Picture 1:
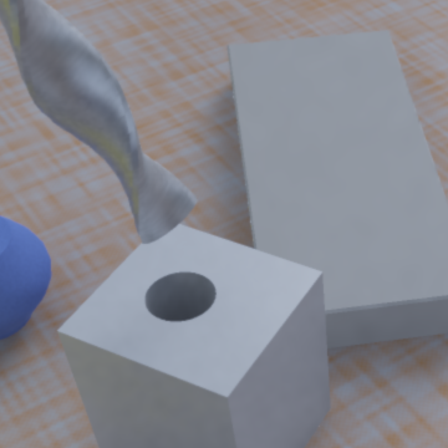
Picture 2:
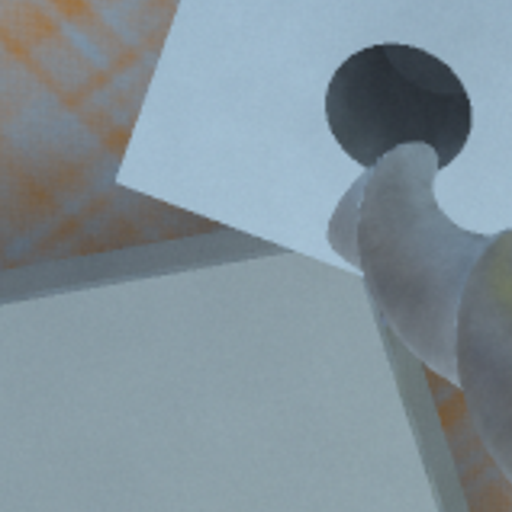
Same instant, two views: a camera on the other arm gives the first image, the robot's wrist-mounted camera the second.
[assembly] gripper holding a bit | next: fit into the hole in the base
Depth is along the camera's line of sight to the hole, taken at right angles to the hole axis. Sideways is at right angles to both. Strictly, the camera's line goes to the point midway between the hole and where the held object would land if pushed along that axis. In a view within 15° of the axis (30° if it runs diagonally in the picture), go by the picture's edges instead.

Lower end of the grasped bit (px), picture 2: [383, 198]
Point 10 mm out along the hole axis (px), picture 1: [171, 255]
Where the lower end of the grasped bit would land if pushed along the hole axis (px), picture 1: [182, 280]
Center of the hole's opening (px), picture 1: [180, 296]
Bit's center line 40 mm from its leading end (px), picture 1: [32, 28]
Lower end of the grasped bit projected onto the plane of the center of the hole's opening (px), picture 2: [407, 153]
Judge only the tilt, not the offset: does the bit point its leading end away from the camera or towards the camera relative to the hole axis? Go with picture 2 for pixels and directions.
Away
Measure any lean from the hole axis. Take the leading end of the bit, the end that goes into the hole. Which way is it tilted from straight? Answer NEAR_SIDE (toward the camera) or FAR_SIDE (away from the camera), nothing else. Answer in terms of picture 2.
FAR_SIDE
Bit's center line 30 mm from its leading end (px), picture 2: [466, 287]
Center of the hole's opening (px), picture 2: [399, 111]
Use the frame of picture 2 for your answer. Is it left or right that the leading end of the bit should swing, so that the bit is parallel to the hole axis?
Right
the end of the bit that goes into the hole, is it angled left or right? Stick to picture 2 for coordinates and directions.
left
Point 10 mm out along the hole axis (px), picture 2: [382, 139]
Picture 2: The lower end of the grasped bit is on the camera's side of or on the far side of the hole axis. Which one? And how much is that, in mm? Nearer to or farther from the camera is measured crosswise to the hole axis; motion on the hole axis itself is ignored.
Far side, 3.3 mm
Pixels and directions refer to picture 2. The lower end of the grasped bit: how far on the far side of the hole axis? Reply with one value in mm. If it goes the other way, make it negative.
+3.3
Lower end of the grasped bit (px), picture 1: [169, 220]
